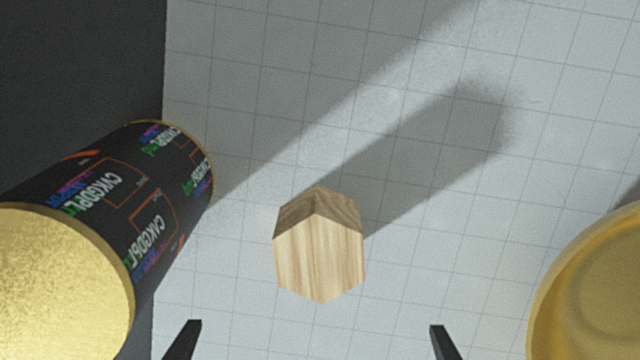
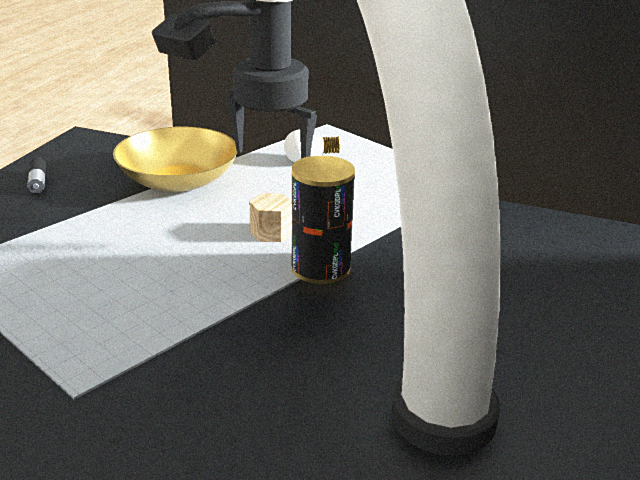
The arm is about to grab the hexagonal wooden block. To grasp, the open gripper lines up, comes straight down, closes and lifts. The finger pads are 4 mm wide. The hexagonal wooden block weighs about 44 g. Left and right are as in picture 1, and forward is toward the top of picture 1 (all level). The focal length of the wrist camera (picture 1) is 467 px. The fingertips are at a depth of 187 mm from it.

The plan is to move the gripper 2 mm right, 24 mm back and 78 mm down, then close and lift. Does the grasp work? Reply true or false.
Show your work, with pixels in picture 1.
Open fingertips: (244, 272) and (402, 275)
Their height above the table: 14 mm
Way in: clear.
The fingers overlap it by 27 mm from their tips.
They meet a corner or a slope.
That's too steep for friction to hold.
Answer: false

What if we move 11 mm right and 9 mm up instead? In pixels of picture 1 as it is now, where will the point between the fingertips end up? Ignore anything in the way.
(342, 340)

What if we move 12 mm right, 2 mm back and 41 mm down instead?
(341, 274)
